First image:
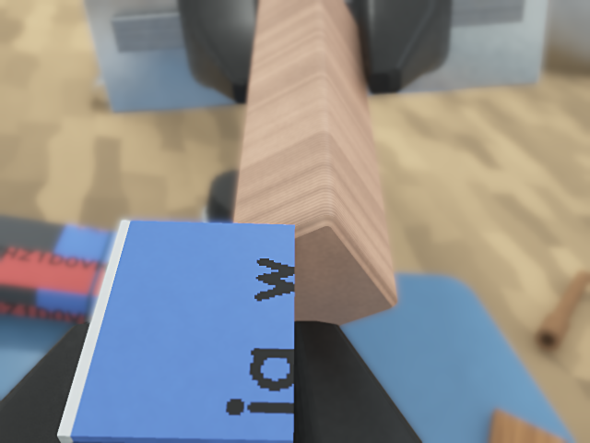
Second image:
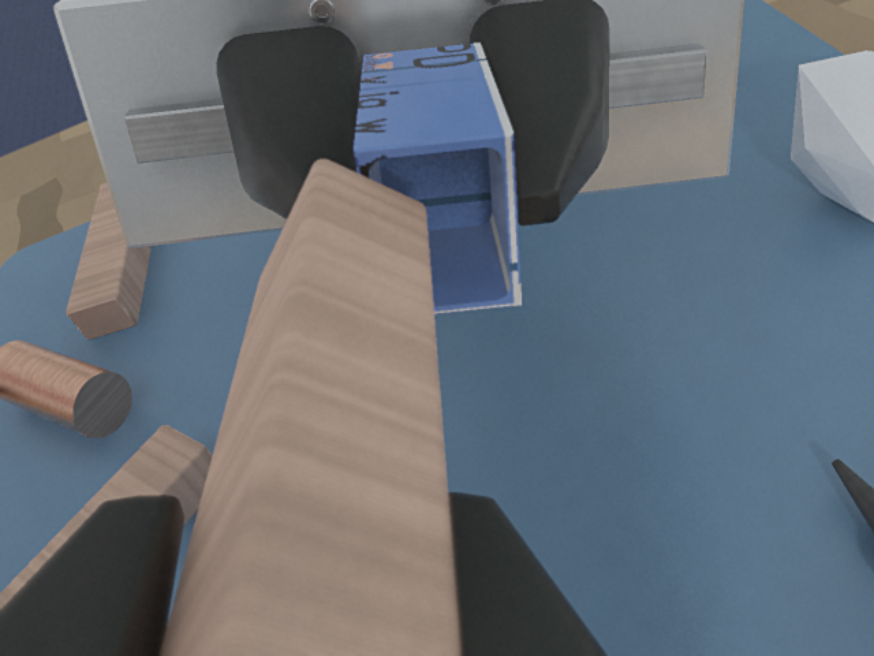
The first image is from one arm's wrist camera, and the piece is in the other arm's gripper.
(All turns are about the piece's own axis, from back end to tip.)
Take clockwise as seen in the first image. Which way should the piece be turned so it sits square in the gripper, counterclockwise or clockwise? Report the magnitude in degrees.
clockwise, 26.0°
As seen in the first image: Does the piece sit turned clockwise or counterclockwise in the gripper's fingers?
counterclockwise
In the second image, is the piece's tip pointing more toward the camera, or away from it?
away
